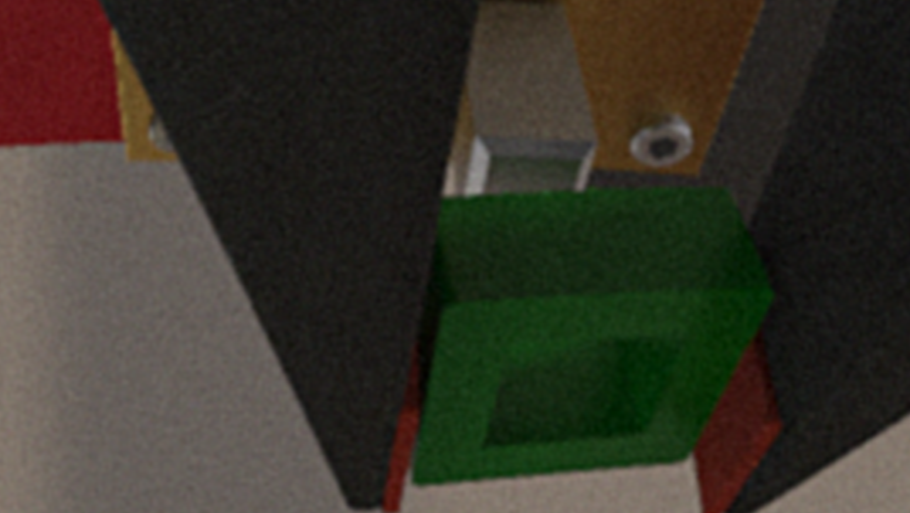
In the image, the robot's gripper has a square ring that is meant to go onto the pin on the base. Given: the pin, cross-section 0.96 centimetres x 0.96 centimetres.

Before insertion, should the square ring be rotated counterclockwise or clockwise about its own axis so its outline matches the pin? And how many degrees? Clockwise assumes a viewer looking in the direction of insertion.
Clockwise, 0.5 degrees
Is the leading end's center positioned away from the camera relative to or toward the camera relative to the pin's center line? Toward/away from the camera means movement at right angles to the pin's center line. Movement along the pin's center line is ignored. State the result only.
Toward
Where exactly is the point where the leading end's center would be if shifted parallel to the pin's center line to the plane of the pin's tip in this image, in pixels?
(532,178)
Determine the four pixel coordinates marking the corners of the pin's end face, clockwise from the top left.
(489,155), (583,160), (565,222), (476,218)
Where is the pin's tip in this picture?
(528,189)
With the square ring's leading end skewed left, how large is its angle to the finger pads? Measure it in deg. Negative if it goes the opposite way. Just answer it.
7.2
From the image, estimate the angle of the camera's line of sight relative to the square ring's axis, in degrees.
54.2 degrees
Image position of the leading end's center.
(552,290)
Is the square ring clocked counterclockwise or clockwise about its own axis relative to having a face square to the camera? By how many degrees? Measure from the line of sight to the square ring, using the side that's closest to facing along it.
Clockwise, 20.8 degrees
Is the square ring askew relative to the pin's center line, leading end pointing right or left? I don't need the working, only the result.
Left
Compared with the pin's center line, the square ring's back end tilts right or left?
Right
